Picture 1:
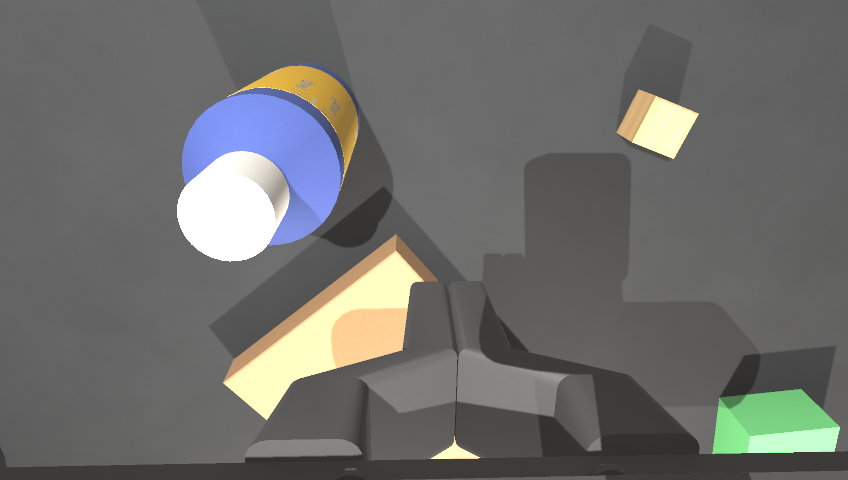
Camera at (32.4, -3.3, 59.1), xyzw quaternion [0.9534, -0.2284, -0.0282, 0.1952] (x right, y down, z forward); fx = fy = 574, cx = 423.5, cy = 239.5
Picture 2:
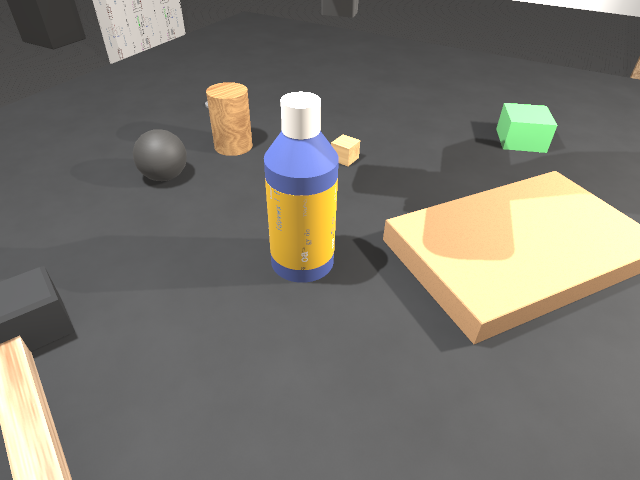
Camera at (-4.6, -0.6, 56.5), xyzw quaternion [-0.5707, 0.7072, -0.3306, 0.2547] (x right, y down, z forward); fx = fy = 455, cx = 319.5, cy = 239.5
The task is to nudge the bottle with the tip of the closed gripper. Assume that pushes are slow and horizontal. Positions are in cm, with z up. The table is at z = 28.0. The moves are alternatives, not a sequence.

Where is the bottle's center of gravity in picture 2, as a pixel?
(301, 203)

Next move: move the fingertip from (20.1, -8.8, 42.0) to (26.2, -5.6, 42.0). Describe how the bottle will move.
It starts to tip over.

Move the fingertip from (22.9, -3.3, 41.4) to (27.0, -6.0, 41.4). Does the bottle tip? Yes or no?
Yes
